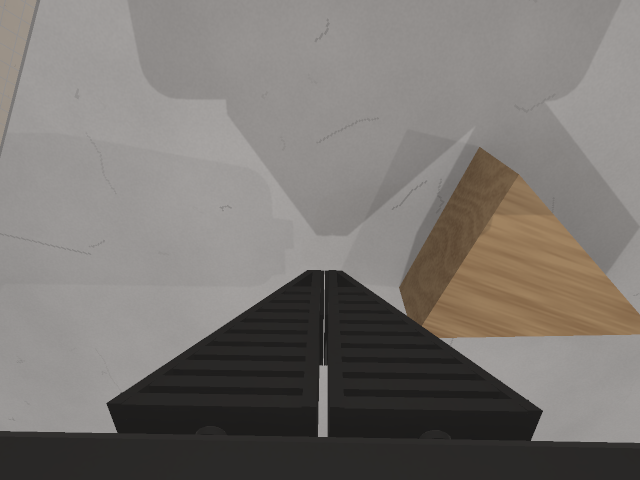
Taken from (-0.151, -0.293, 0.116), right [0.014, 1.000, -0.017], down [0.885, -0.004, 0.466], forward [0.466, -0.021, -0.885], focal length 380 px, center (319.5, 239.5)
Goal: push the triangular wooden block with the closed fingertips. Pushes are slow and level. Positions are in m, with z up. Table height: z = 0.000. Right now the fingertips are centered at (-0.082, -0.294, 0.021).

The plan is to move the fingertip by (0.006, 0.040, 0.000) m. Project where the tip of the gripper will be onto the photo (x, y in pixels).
(453, 309)

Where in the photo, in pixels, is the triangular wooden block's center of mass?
(509, 265)

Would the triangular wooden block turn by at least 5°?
Yes
